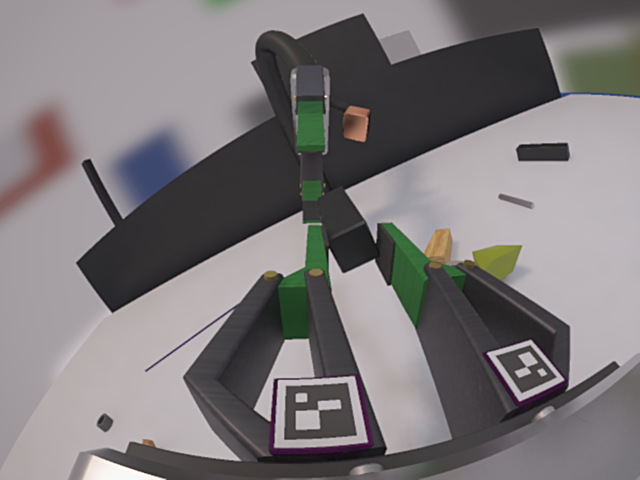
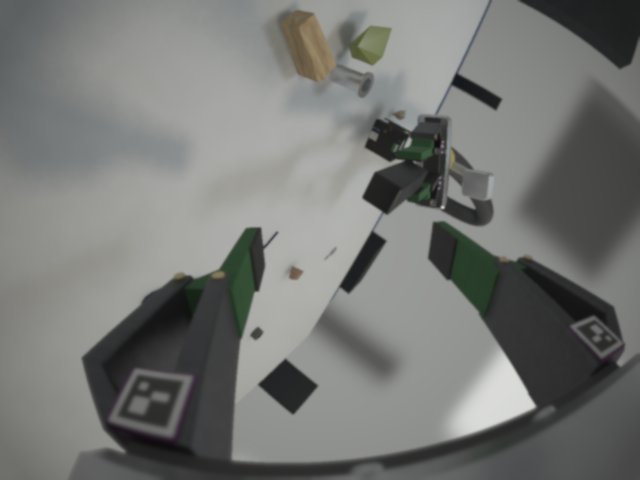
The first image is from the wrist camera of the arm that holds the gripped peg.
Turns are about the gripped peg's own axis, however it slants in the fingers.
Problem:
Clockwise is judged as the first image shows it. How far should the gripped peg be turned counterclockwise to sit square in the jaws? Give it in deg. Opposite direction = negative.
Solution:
-25
